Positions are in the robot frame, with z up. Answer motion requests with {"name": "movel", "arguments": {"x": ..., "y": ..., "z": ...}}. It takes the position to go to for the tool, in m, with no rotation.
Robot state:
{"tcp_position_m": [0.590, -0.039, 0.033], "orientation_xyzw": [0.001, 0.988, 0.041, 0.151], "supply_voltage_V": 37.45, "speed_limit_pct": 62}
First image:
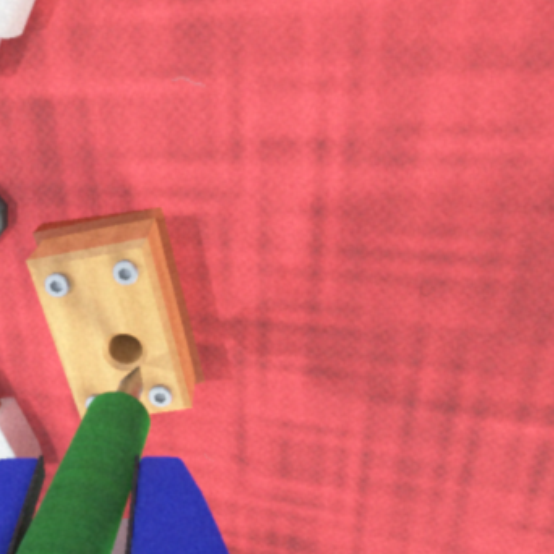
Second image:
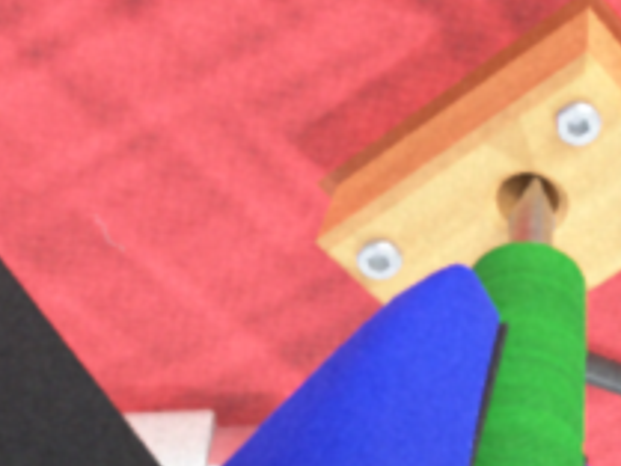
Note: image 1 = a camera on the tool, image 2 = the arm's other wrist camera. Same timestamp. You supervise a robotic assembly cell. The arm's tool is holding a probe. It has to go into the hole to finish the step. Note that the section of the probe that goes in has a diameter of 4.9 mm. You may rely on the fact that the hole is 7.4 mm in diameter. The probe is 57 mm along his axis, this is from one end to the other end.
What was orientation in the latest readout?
[0.001, 0.988, 0.041, 0.151]
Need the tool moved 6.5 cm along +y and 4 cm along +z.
{"name": "movel", "arguments": {"x": 0.590, "y": 0.026, "z": 0.073}}
